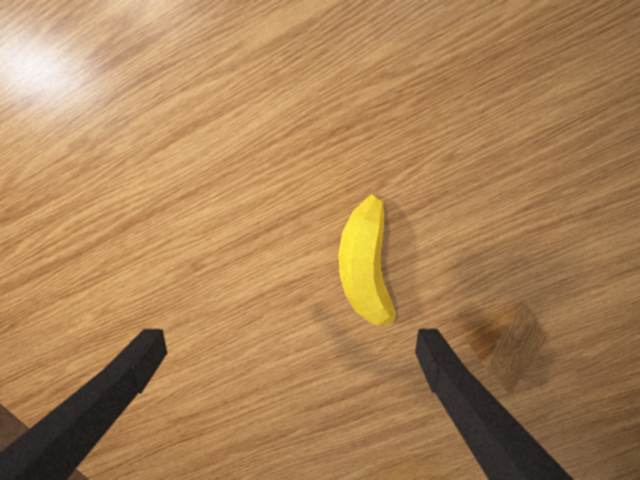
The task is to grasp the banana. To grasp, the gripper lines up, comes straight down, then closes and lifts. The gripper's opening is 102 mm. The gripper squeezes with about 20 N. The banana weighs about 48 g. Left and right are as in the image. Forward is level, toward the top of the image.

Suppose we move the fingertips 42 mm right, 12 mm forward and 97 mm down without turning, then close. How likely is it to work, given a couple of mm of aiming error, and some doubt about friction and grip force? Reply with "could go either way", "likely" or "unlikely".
could go either way
